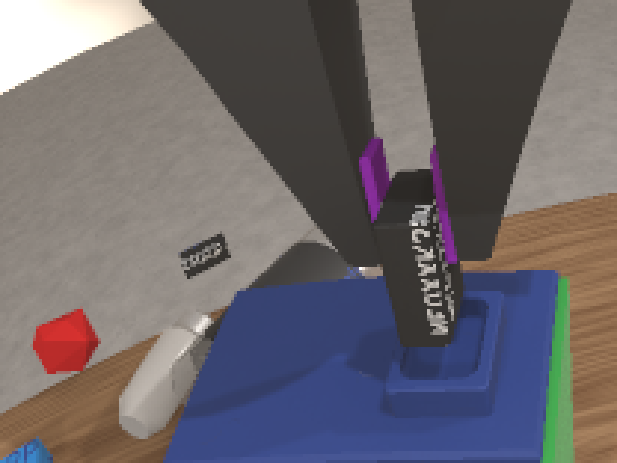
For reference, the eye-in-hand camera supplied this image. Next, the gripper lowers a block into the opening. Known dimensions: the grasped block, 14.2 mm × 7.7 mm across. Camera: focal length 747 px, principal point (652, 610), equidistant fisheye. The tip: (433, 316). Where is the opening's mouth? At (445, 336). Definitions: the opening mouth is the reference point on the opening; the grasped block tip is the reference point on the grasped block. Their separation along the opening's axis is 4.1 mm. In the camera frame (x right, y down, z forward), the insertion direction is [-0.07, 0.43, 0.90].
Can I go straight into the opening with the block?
Yes. It's lined up and straight, so guide it straight in.
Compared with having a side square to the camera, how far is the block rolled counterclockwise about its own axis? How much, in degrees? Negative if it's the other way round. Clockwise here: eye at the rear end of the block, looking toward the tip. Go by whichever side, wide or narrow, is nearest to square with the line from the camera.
-17
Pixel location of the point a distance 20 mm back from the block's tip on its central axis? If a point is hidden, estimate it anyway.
(413, 210)
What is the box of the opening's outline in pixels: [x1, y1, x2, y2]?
[397, 297, 491, 380]
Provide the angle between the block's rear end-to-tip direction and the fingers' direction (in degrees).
0°
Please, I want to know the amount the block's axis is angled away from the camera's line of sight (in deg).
50°
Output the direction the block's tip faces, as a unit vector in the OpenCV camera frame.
[-0.07, 0.44, 0.90]
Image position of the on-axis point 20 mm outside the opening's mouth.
(426, 234)
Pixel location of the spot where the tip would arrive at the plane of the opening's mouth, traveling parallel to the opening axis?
(437, 335)
